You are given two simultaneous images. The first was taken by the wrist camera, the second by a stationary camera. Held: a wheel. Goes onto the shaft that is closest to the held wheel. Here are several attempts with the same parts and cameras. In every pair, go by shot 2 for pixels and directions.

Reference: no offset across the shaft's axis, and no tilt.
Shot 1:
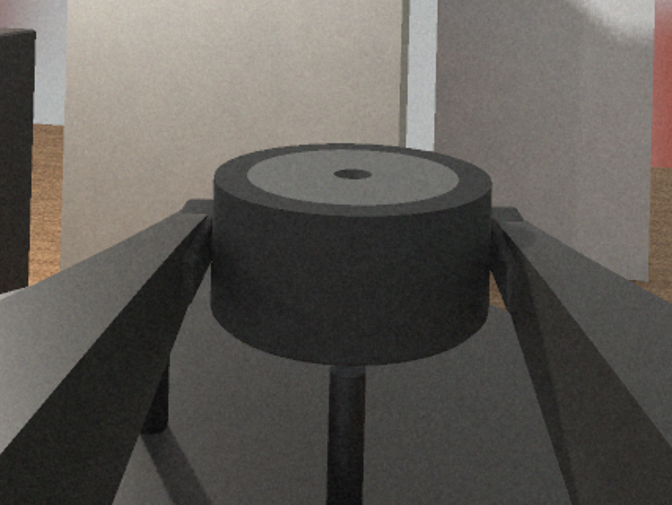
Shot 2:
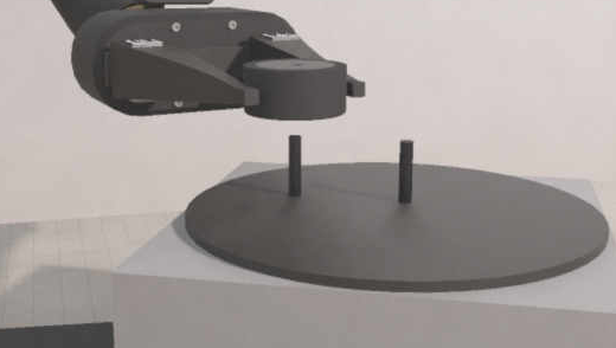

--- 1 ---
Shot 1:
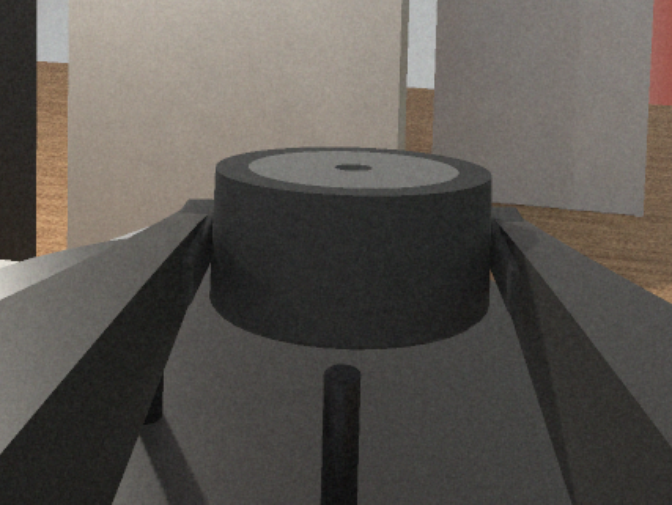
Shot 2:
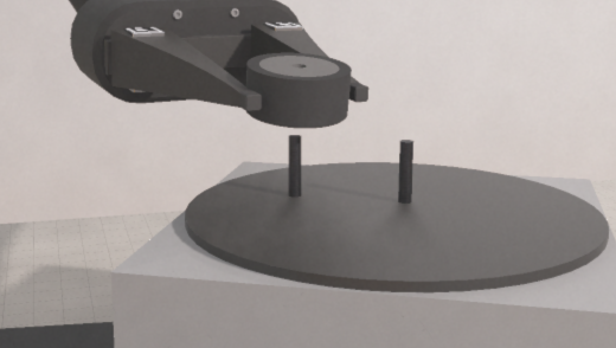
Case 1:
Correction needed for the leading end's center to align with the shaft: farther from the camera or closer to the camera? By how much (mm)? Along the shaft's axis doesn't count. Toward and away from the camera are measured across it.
3.0 mm farther

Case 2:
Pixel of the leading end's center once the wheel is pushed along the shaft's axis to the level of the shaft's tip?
(296, 137)

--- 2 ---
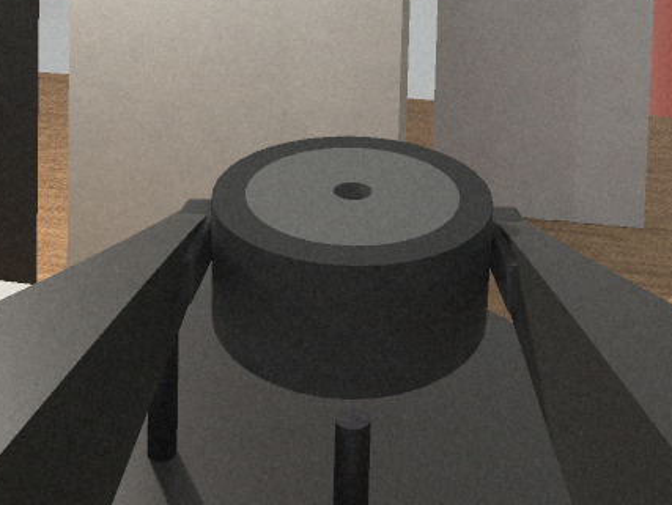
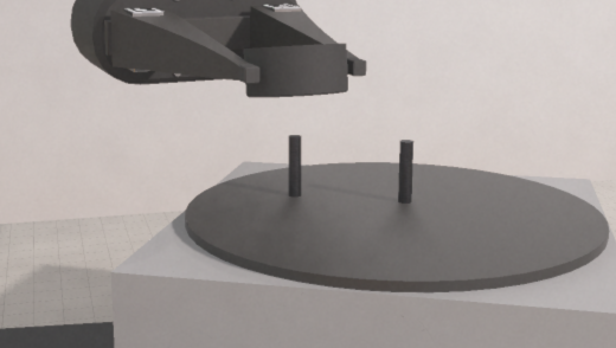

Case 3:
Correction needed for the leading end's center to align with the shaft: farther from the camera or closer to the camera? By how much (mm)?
0.6 mm closer

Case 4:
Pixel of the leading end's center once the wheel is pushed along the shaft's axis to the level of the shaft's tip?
(297, 135)
